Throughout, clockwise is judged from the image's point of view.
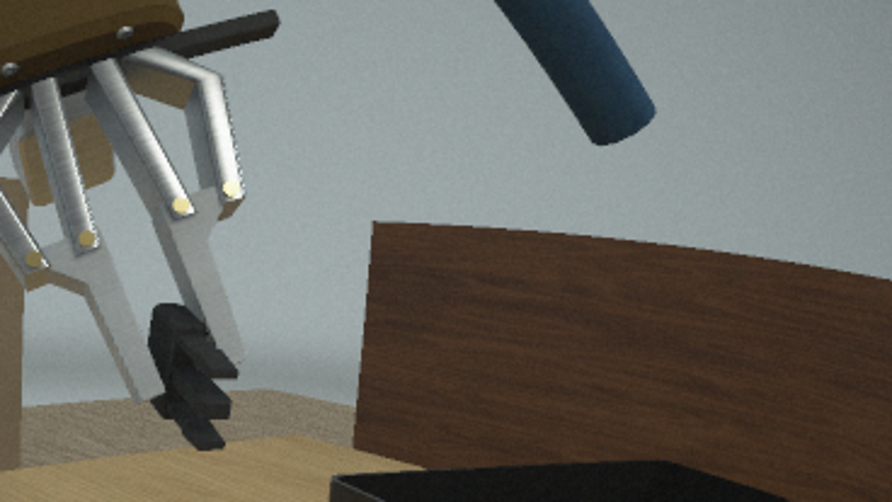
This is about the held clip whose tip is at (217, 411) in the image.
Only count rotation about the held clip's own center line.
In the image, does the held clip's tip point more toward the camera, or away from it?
toward

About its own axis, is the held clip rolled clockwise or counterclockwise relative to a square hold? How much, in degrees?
24.1 degrees clockwise
